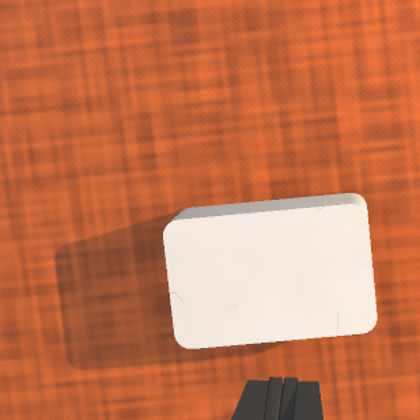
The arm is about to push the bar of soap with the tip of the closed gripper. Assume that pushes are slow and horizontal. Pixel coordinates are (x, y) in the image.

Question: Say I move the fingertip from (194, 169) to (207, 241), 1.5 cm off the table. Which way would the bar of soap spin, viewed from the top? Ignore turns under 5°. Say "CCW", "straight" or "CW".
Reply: CCW
